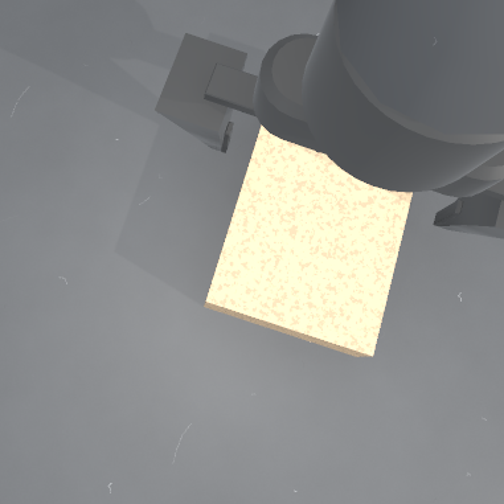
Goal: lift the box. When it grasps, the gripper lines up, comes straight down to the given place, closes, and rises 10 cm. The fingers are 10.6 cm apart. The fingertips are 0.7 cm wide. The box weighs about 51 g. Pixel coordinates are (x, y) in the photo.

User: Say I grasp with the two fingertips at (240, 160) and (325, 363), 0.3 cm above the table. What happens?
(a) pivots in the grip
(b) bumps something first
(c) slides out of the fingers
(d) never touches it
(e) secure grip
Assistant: b
